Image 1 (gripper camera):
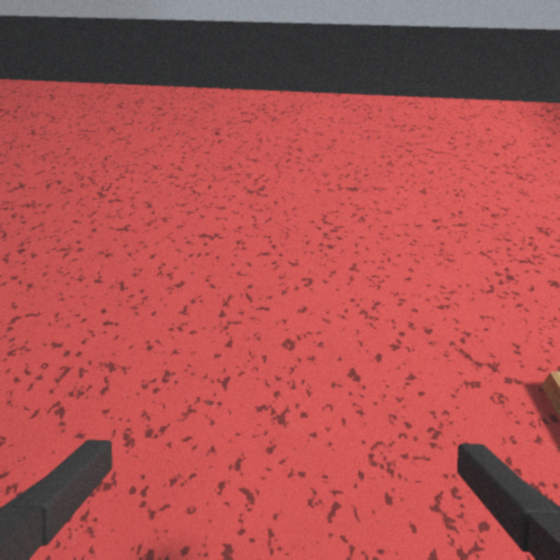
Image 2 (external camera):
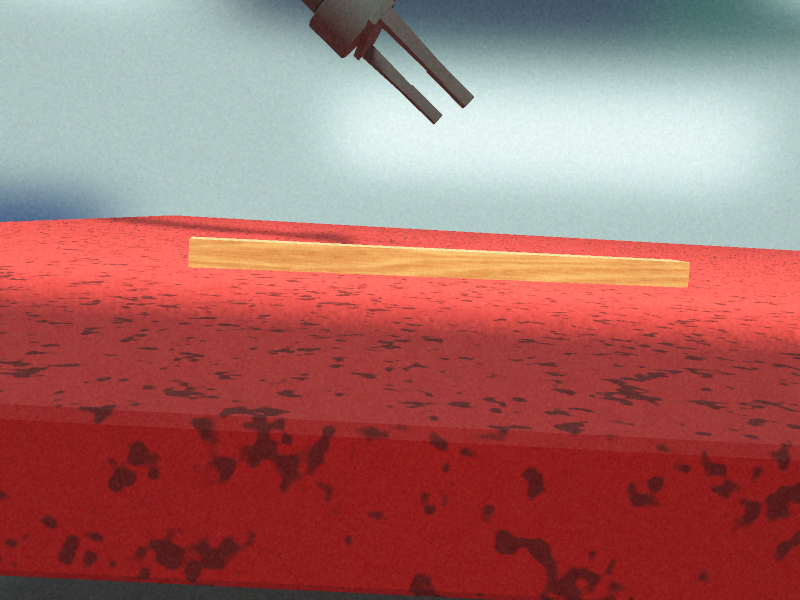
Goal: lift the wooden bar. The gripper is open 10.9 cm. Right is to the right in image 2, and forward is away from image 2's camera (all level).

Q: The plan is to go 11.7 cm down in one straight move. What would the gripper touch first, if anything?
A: The table
